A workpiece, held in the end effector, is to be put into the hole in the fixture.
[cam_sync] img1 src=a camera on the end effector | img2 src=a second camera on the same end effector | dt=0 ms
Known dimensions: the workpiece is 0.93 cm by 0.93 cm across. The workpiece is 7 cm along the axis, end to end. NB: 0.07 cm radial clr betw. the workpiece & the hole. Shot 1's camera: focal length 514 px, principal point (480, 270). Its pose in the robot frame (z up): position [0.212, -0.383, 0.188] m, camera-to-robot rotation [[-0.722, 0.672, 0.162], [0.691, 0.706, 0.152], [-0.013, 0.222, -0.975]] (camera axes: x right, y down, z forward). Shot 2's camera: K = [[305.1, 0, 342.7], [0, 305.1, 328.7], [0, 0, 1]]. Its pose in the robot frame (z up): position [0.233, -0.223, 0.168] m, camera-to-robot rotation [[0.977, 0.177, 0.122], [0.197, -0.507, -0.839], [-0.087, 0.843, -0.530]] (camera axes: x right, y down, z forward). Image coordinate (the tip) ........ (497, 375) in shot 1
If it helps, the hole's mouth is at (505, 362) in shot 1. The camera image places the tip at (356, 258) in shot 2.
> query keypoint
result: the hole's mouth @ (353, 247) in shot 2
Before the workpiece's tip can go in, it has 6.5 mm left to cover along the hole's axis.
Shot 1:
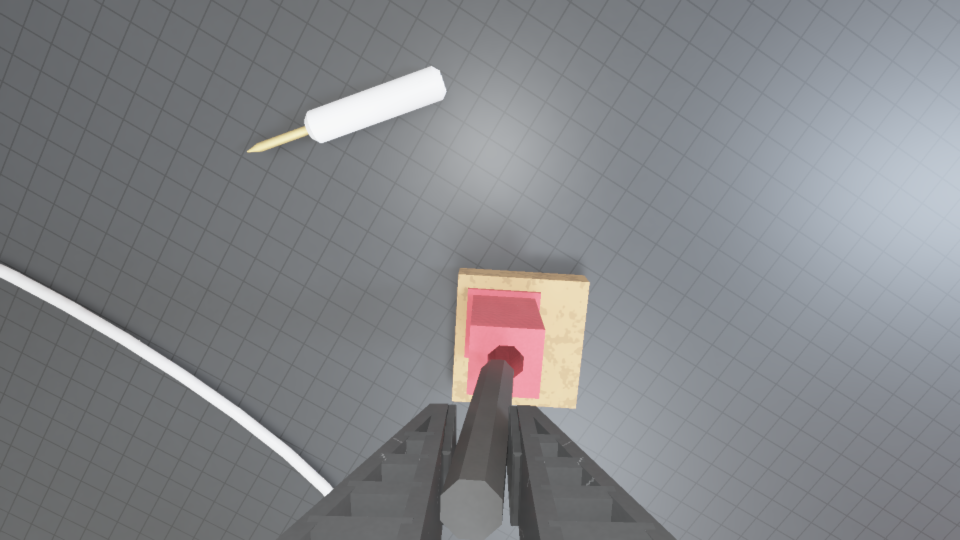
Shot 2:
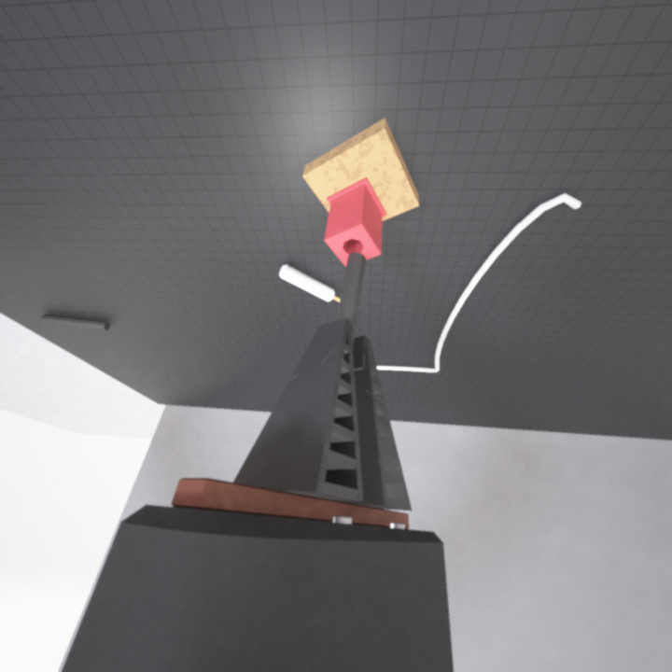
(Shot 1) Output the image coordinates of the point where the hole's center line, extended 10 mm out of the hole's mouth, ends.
(506, 377)
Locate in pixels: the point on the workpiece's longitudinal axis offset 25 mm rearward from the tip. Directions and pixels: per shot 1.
(491, 406)
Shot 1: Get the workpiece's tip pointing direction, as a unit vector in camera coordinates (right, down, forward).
[0.09, -0.09, 0.99]
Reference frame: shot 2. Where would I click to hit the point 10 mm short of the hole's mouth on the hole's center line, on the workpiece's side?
(351, 261)
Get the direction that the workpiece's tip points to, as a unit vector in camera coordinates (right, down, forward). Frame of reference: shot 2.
[0.15, -0.90, 0.40]
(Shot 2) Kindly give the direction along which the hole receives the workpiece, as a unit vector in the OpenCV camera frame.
[0.09, -0.84, 0.53]
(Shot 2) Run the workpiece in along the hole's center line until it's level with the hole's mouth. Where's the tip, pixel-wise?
(357, 249)
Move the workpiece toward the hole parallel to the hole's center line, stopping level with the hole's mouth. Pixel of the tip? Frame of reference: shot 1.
(496, 366)
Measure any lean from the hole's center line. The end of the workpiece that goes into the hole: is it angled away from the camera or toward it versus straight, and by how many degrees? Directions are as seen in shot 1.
Away from the camera, 8.2°
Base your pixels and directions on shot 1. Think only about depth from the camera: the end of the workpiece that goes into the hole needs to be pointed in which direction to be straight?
Toward the camera
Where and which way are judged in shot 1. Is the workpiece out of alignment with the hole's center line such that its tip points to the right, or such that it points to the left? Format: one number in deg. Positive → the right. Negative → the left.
3.8
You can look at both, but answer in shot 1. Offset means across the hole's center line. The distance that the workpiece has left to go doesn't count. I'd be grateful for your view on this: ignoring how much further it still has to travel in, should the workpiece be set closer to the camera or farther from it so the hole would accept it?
closer
